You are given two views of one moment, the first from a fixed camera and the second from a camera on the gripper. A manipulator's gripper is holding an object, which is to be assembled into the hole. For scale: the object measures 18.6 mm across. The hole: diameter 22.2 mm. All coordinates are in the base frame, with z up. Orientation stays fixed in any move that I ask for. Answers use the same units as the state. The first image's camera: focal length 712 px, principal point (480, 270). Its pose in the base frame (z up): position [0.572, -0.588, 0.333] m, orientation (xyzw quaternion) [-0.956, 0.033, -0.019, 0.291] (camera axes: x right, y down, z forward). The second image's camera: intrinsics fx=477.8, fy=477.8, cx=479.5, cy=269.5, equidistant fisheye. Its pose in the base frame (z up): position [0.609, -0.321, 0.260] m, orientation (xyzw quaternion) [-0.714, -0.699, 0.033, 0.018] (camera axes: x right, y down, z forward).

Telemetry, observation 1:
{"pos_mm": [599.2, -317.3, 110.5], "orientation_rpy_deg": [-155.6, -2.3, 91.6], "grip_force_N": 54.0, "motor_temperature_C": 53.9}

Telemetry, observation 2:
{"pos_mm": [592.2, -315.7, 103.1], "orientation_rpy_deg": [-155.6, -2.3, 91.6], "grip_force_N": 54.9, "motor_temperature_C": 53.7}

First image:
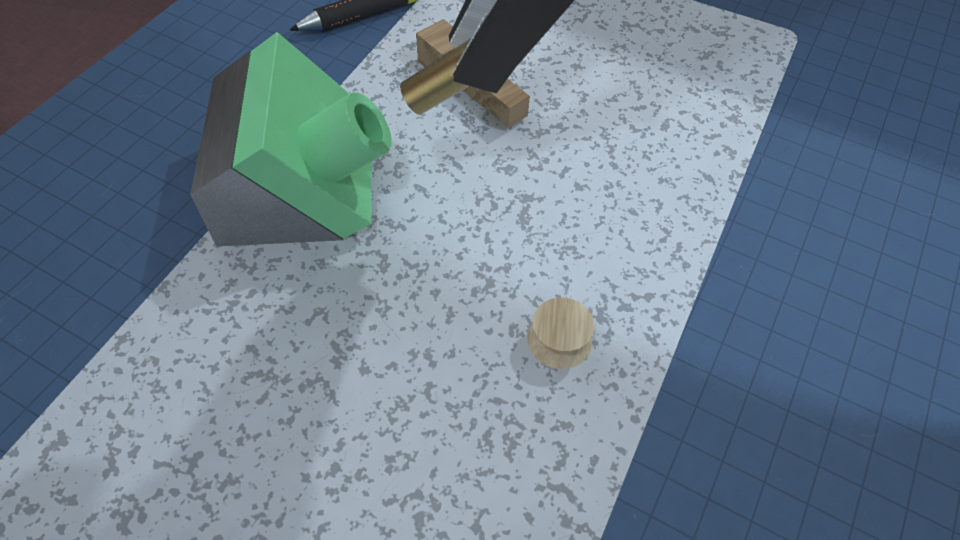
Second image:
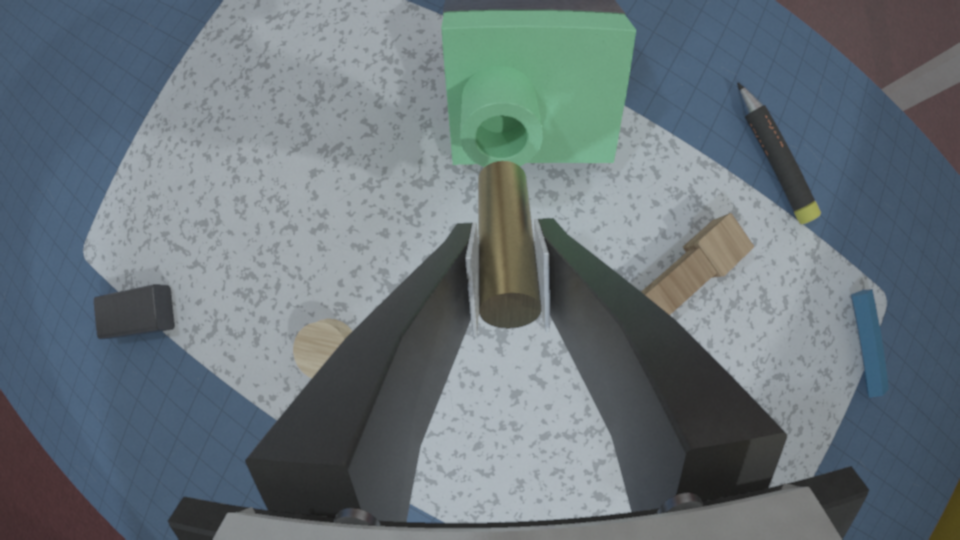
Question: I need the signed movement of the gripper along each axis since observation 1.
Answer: [-7.0, 1.6, -7.4]
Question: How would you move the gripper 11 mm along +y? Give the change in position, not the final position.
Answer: [0.0, 11.0, 0.0]
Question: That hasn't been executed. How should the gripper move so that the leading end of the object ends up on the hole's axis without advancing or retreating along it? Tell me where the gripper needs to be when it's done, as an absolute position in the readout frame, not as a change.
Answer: [592.2, -314.8, 103.1]
